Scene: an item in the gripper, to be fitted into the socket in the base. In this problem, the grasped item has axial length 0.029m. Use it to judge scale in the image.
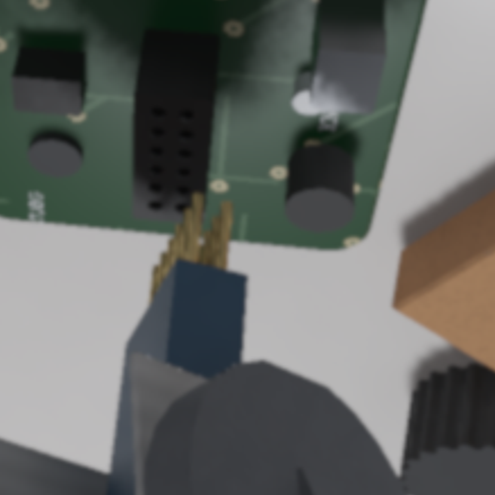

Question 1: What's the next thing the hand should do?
Swing the item's rear end 5° towards the camera, pivoting on its tip. Twist it 15° counterclockwise, as seen from its rear end. Shift the item 2.6 mm left and 3.4 mm towards the camera. Then push it straight in.

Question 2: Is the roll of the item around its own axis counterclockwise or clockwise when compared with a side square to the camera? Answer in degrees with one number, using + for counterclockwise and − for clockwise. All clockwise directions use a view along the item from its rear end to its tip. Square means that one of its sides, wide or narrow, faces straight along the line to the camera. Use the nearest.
-14
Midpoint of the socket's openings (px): (170, 163)
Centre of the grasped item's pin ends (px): (190, 237)
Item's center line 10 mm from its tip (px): (180, 336)
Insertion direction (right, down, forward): [0.14, -0.75, 0.65]
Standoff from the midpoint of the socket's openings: 5.5 mm
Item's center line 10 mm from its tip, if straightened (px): (180, 330)
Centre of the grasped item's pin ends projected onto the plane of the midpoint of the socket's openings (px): (195, 190)
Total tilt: 5°
